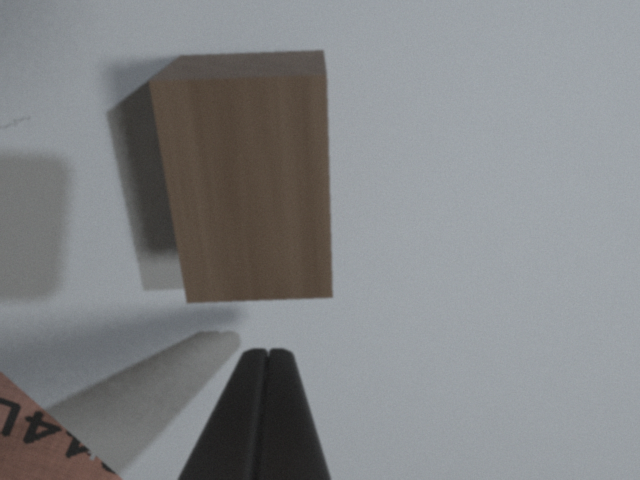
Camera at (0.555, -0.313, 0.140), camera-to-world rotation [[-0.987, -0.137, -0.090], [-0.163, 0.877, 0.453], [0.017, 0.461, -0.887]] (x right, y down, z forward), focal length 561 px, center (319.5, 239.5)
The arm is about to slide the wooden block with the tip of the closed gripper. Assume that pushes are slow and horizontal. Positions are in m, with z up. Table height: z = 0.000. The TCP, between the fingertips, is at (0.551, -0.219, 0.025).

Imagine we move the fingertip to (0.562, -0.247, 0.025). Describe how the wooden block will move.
It slides, and turns clockwise by about 5° (seen from above).
